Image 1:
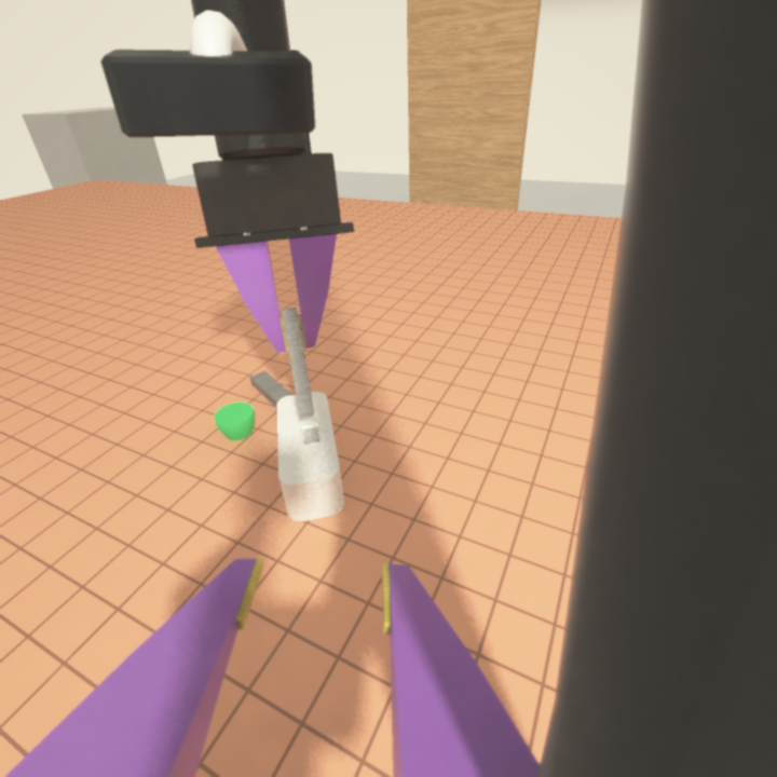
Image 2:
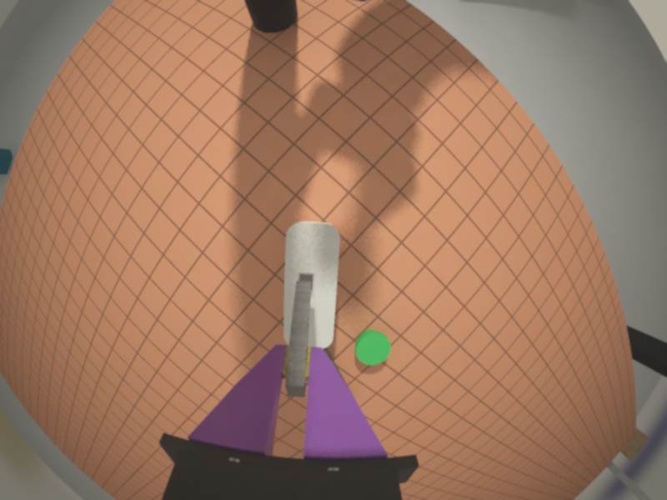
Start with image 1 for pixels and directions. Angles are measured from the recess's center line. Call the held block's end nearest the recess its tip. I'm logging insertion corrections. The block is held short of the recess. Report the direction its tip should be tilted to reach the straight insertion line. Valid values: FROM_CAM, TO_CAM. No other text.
FROM_CAM
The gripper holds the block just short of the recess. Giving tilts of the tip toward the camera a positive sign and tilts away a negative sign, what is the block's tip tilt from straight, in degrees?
+32°
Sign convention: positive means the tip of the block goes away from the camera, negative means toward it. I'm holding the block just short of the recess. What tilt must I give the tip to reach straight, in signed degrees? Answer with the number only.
32
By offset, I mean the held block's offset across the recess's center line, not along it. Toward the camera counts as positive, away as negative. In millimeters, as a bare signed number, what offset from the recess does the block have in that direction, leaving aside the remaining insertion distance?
3.7
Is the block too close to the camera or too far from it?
Too close
